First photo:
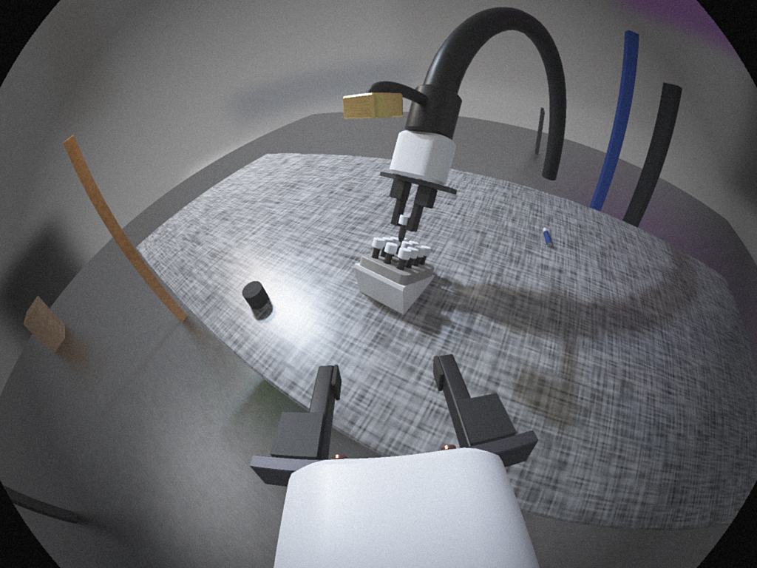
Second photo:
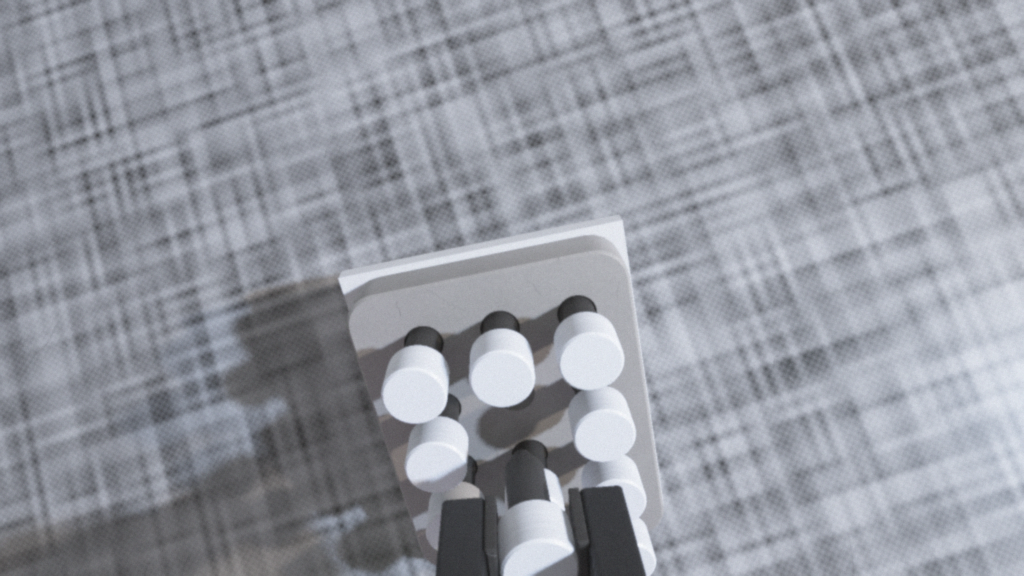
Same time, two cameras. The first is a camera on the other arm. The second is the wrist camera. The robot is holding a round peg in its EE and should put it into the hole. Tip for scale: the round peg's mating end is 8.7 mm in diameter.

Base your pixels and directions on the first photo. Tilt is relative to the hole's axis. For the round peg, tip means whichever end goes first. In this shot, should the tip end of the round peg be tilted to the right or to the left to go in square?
It should be tilted to the left.

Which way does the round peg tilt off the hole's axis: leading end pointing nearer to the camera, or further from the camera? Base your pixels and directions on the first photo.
nearer

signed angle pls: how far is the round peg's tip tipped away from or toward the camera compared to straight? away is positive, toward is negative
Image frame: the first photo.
-2°

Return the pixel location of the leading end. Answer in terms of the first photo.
(400, 241)

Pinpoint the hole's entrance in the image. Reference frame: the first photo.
(395, 261)

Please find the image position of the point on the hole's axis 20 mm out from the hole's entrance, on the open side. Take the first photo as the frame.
(399, 246)

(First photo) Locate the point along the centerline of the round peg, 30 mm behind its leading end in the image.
(405, 218)

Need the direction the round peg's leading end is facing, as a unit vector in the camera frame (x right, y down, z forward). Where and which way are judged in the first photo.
[-0.20, 0.92, 0.33]

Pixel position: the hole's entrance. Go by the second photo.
(515, 394)

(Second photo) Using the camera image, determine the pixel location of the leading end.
(521, 456)

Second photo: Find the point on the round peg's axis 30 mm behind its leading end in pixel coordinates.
(538, 558)

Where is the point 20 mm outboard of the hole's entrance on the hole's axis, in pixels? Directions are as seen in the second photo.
(518, 440)

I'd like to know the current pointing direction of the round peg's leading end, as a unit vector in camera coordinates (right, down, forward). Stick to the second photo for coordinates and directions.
[-0.09, -0.38, 0.92]

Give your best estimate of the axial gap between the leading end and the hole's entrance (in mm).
26.7 mm

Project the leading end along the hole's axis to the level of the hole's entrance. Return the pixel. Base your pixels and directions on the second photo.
(516, 392)

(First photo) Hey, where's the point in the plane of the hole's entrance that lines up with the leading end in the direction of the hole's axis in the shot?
(394, 261)
